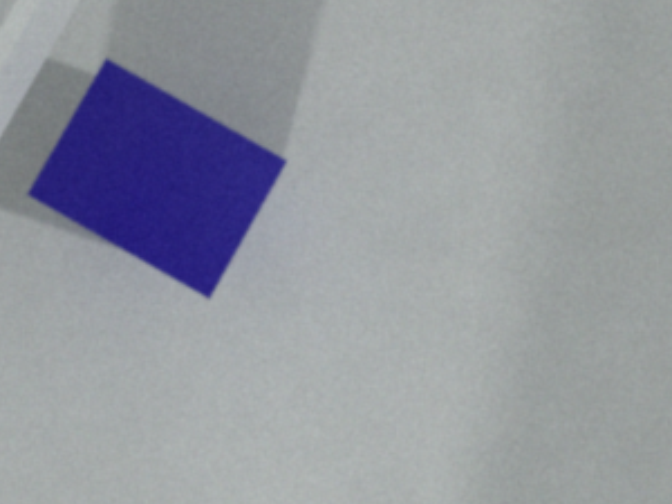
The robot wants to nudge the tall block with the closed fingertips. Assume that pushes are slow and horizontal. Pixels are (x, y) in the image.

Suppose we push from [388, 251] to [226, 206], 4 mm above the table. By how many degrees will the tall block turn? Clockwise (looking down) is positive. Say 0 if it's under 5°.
0
